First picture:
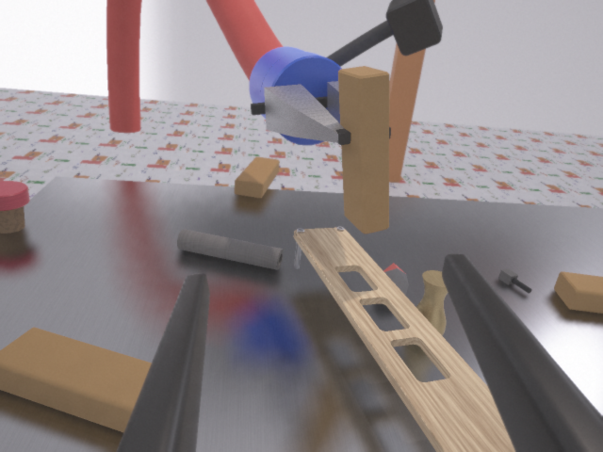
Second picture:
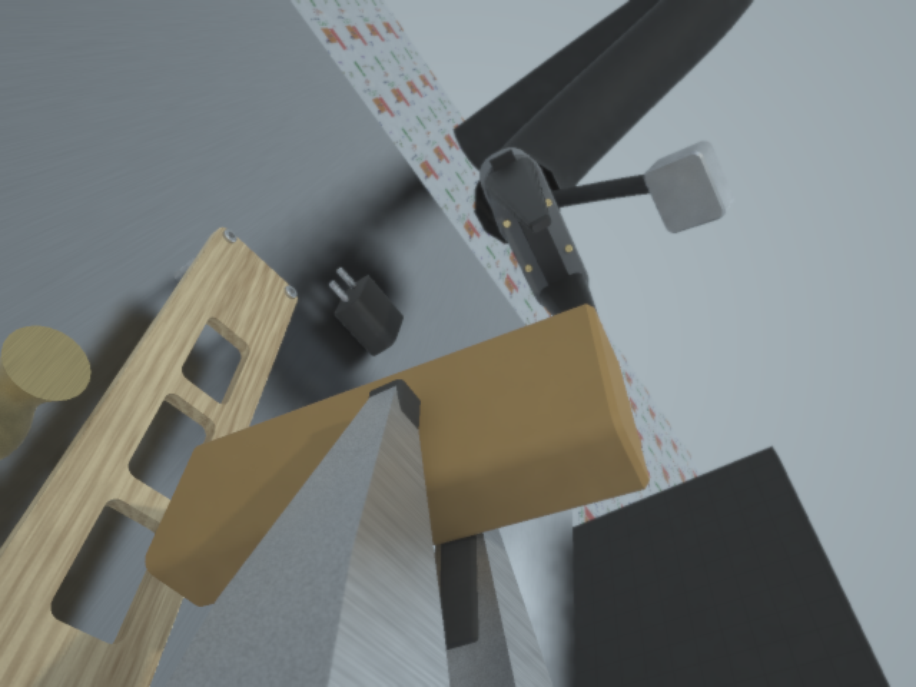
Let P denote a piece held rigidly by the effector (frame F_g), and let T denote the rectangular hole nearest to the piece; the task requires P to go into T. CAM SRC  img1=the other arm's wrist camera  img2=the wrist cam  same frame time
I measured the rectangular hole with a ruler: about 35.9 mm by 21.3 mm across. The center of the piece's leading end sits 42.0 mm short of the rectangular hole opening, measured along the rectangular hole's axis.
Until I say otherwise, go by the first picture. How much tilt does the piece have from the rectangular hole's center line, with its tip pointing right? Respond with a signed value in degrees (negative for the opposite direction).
+10

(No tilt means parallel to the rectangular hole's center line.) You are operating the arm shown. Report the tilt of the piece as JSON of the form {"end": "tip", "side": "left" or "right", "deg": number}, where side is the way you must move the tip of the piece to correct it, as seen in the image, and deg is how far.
{"end": "tip", "side": "left", "deg": 10}

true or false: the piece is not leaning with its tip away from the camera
false

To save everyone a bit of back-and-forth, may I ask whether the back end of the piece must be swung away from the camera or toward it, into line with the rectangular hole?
Away

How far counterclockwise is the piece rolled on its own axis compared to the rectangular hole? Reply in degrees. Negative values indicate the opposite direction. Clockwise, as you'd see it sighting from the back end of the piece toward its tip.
+1

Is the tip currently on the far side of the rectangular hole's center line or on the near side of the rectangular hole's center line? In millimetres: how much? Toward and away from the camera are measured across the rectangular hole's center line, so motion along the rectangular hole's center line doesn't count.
6.4 mm to the far side

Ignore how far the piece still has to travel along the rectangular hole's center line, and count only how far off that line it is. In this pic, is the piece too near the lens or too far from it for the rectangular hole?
Too far
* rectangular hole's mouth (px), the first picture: x=355, y=277
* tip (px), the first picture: x=365, y=222
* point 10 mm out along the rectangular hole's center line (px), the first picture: x=357, y=265
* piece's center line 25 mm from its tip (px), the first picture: x=365, y=189
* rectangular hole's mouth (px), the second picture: x=115, y=567
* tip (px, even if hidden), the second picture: x=197, y=522
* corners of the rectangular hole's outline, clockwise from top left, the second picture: x=111, y=493, x=172, y=530, x=120, y=649, x=44, y=613
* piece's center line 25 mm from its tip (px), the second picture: x=283, y=495
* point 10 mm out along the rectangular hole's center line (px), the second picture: x=137, y=554
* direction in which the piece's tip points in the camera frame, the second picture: [-0.90, 0.33, 0.30]
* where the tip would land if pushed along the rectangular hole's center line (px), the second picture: x=95, y=579
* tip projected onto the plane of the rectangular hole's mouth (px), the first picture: x=357, y=273

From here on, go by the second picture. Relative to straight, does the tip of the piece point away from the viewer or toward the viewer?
toward

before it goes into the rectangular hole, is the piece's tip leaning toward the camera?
yes
